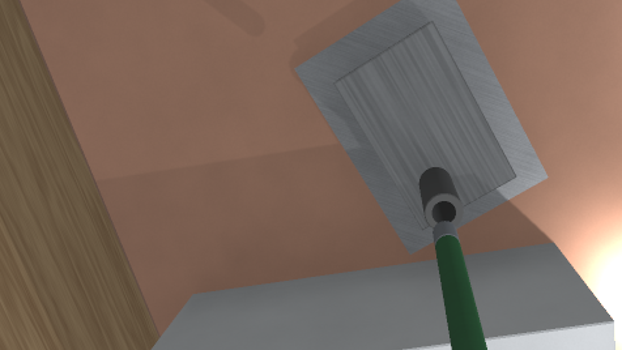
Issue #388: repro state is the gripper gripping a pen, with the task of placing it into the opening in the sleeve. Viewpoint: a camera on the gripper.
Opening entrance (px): [443, 212]
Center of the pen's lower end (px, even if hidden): [444, 231]
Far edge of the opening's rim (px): [447, 223]
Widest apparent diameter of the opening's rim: 24 px
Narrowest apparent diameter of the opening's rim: 23 px
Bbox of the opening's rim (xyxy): [431, 201, 456, 224]
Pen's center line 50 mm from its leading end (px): [459, 302]
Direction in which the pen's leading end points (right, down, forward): [0.00, -0.41, 0.91]
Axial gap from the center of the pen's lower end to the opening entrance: 20.8 mm
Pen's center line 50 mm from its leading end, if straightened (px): [459, 288]
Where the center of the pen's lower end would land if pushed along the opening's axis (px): [440, 214]
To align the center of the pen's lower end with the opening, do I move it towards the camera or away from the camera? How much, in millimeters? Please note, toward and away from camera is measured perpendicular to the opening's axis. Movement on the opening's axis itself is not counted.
Towards, 0.1 mm
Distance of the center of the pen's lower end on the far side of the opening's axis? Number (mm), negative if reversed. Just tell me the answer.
0.1
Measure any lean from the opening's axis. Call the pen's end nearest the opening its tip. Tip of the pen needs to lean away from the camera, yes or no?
Yes
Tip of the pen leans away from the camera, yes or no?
No
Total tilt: 4.3 degrees
